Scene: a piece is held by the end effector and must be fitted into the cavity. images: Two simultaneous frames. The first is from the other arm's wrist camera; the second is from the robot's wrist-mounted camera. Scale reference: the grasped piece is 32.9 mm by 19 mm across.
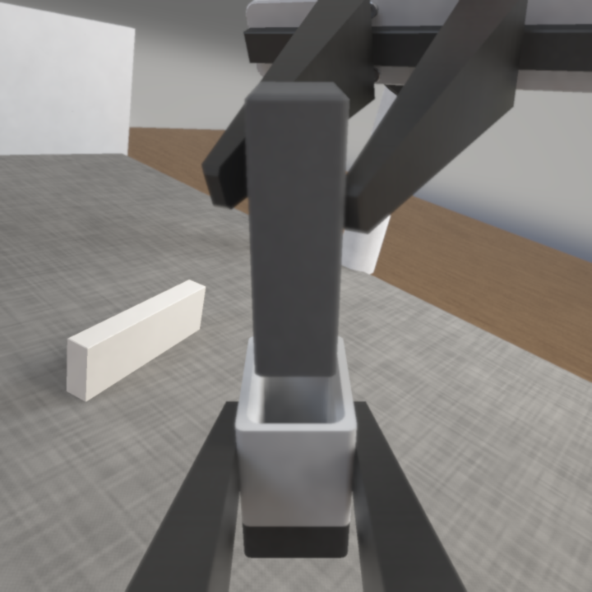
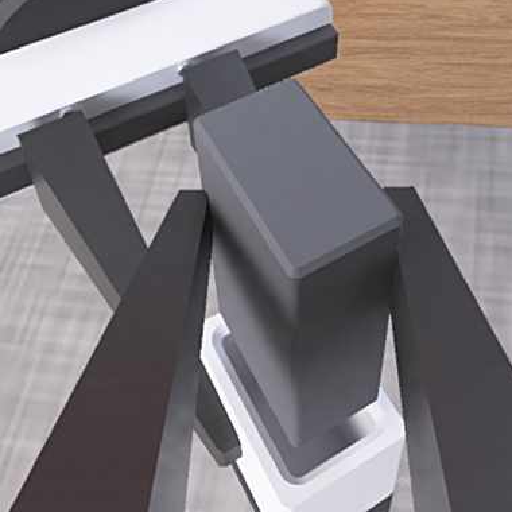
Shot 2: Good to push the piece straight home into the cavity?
Yes. It's lined up and straight, so push it straight in.

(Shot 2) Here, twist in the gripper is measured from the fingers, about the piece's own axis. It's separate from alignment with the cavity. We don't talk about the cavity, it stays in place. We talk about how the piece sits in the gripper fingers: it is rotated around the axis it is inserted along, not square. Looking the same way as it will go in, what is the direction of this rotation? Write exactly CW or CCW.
CCW

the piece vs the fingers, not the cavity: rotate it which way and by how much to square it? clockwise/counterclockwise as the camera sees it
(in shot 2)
clockwise, 29.4°
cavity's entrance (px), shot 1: [296, 376]
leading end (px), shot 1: [295, 342]
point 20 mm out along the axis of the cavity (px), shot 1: [296, 311]
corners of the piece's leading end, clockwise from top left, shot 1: [265, 313], [325, 314], [332, 377], [258, 376]
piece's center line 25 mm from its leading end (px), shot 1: [295, 252]
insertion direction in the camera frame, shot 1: [0.00, 0.89, 0.45]
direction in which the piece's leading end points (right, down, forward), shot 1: [0.00, 0.90, 0.44]
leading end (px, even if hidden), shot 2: [295, 353]
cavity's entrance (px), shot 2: [295, 377]
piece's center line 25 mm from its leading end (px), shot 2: [295, 288]
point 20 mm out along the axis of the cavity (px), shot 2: [295, 331]
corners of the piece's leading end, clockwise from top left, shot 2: [223, 311], [294, 273], [374, 398], [297, 445]
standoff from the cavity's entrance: 11 mm
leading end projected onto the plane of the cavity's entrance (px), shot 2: [296, 377]
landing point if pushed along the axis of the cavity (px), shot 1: [295, 376]

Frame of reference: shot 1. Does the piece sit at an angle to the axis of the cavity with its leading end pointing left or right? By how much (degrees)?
0.3 degrees left

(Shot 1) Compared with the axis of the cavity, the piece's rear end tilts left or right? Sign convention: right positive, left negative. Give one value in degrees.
+0.3
